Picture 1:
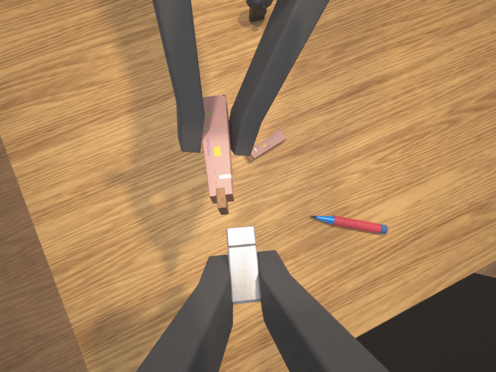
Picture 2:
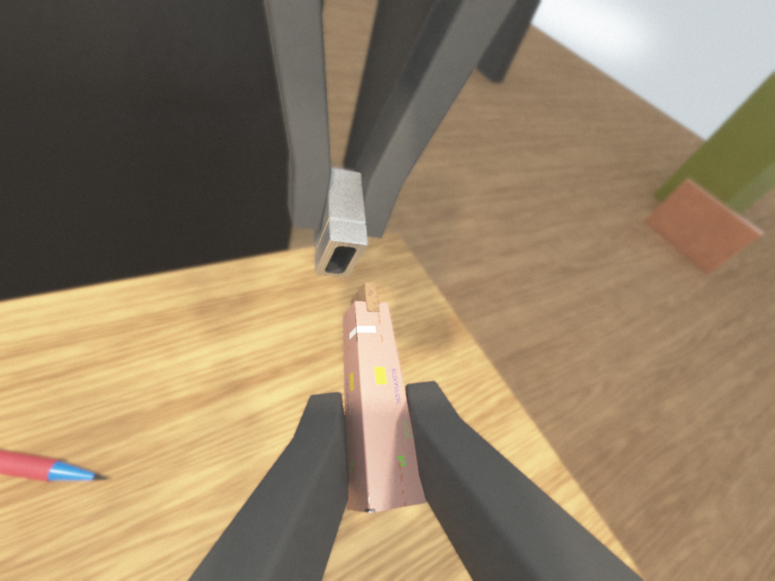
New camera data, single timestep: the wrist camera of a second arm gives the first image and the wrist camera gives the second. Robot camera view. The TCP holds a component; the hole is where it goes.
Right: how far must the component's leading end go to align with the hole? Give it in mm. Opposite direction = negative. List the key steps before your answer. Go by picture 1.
Leading end at (223, 211), hole at (240, 230)
Gap along the axis ≈ 9.3 mm
Pushed straight in, it lands at (224, 232)
Its miss has a component of 15.7 px left
Scale that way ≈ 2.34 px/mm
Offset = 15.7 / 2.34 = 6.7 mm
Answer: 6.7
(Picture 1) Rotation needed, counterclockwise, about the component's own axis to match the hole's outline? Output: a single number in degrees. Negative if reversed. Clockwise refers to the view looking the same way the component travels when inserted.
2
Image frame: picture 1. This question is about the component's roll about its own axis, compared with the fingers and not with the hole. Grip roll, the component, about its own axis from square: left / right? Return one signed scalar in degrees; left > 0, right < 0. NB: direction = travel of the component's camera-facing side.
22
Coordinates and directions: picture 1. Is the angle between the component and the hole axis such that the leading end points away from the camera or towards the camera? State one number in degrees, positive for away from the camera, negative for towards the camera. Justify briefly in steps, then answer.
Leading end at (223, 211)
50 mm back along its center line: (214, 116)
If it were straight, that would be at (217, 114)
The difference has a component of 1.5 px away from the camera
At about 1.15 px/mm, that's 1.5 / 1.15 = 1.3 mm
Its rear end leans asin(1.3 / 50) = 1° that way, so its leading end points towards the camera
Answer: -1
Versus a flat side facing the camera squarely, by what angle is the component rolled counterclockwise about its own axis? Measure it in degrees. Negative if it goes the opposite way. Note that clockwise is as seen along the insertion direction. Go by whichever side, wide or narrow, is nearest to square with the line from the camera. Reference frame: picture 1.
-5
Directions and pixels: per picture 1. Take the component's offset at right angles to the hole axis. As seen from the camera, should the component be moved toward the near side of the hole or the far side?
near
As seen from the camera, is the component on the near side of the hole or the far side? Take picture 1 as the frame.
far
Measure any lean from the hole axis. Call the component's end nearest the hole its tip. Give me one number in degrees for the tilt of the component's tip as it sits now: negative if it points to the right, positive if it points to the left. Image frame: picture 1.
-2°
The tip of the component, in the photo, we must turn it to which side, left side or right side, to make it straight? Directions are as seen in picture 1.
left
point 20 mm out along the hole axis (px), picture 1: (236, 186)
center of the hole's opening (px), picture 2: (340, 260)
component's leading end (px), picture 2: (362, 291)
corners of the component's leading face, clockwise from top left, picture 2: (364, 282), (376, 283), (361, 300), (350, 299)
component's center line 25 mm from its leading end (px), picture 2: (371, 376)
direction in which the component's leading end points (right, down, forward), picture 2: [-0.11, -0.91, 0.41]
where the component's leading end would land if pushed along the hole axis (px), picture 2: (360, 264)
